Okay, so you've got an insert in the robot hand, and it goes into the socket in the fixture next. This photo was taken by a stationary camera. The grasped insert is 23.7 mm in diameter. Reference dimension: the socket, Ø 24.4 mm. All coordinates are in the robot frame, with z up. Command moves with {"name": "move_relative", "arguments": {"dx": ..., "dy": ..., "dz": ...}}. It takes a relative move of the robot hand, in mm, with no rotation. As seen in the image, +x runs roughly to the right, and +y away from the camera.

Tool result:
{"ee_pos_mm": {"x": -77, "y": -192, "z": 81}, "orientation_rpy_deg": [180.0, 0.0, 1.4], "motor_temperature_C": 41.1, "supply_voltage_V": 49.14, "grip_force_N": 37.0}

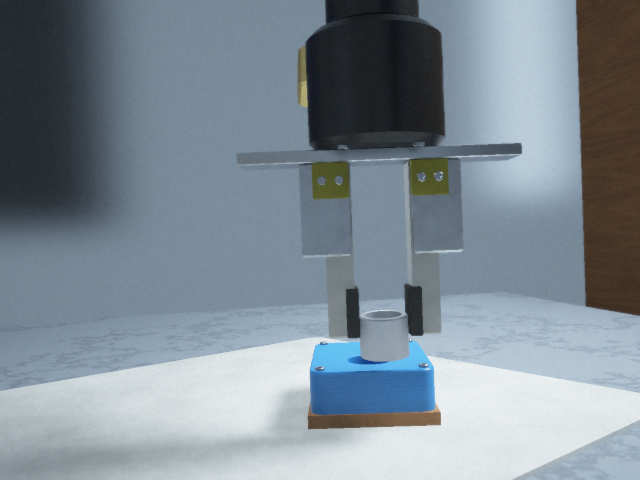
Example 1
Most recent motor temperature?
41.1 C

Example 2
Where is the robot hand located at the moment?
{"x": -77, "y": -192, "z": 81}
